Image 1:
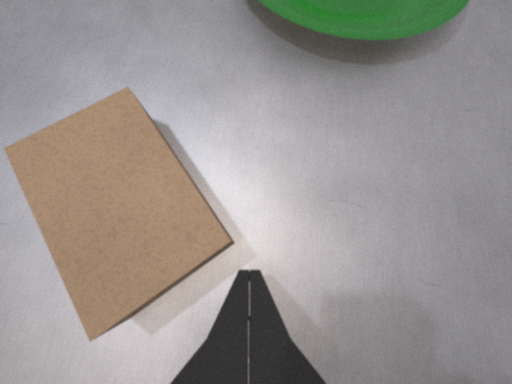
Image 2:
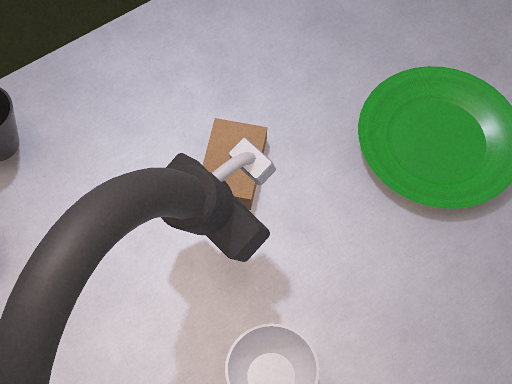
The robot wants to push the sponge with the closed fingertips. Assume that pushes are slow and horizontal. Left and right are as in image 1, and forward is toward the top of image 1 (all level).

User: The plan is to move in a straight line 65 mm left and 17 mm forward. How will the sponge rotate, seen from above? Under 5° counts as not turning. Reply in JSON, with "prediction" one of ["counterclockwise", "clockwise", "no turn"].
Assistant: {"prediction": "clockwise"}

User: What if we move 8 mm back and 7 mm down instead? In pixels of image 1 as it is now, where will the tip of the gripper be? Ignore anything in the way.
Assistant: (249, 293)
